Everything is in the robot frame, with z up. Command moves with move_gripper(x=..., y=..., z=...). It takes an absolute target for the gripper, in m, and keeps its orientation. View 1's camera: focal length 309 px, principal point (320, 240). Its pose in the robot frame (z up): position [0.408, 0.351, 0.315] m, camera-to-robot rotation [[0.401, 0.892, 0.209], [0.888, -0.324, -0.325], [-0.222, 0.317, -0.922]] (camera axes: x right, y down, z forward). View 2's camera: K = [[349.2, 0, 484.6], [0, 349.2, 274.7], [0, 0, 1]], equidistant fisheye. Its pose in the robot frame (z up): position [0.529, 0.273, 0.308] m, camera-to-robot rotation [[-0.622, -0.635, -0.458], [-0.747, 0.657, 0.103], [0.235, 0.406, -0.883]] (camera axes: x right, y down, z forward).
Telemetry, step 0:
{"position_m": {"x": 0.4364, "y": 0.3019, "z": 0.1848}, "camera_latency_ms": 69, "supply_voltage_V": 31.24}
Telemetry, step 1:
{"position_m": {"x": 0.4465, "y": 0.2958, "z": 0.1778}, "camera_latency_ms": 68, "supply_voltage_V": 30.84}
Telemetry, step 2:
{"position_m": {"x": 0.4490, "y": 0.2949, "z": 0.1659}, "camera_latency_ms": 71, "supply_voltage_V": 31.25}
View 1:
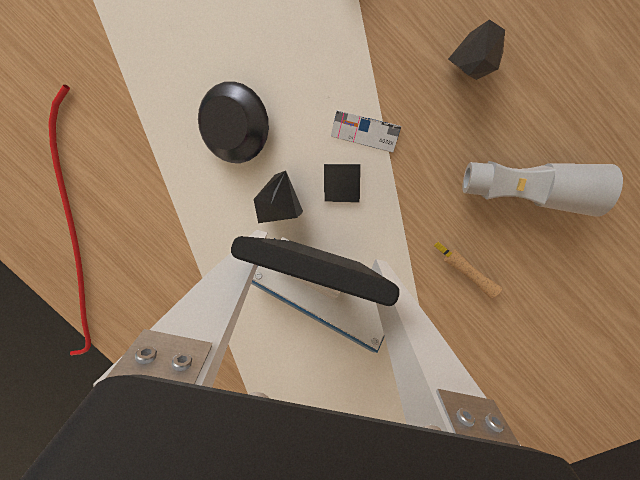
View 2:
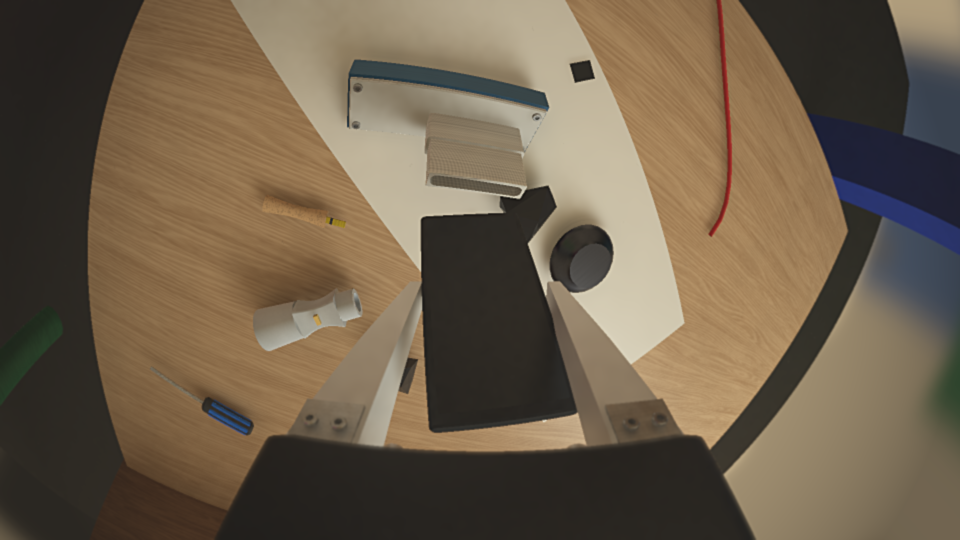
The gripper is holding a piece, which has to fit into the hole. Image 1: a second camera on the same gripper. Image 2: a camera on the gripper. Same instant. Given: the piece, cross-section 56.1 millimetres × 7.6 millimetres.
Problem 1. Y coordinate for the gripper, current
0.2949 m
